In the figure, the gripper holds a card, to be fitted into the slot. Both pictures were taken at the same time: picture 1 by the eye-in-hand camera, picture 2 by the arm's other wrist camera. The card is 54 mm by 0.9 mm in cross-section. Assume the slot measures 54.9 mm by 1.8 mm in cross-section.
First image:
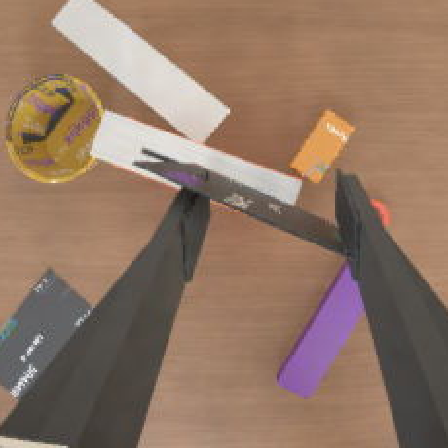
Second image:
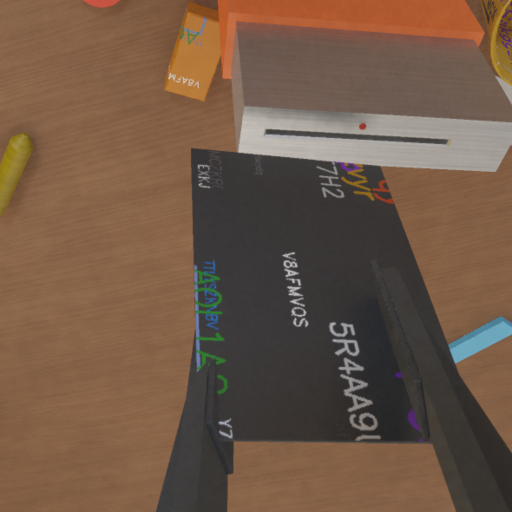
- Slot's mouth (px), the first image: (207, 174)
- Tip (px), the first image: (262, 193)
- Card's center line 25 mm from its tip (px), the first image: (260, 197)
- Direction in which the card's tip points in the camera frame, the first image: [0.02, -0.01, 1.00]
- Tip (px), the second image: (287, 158)
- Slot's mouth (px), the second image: (358, 138)
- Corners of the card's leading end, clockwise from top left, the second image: (196, 148), (375, 164), (374, 167), (195, 150)
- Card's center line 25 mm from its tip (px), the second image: (300, 217)
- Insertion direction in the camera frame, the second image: [-0.05, -0.76, 0.64]
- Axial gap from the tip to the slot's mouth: 10.2 mm
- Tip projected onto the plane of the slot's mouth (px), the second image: (284, 135)
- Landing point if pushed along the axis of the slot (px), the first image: (262, 193)
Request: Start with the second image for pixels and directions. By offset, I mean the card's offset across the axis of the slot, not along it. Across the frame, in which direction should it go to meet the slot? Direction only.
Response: right
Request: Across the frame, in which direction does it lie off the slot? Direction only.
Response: left
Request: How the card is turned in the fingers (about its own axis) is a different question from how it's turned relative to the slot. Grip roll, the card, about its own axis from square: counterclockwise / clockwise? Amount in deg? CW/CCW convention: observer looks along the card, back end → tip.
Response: 24° clockwise
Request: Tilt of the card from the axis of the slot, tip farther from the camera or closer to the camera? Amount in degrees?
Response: 3° farther
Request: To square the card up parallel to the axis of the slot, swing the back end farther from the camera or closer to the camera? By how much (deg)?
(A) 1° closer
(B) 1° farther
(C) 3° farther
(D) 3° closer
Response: C
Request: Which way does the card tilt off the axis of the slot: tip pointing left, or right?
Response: Left
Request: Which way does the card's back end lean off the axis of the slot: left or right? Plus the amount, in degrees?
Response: 2° right
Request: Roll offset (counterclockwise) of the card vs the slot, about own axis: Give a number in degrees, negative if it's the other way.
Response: -3
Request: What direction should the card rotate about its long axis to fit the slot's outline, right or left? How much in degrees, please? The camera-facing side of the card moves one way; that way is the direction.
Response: 3° left
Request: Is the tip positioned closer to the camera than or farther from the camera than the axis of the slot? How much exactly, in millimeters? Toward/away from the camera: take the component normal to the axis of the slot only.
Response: 7.9 mm closer
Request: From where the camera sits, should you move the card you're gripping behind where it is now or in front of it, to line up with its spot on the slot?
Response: Behind
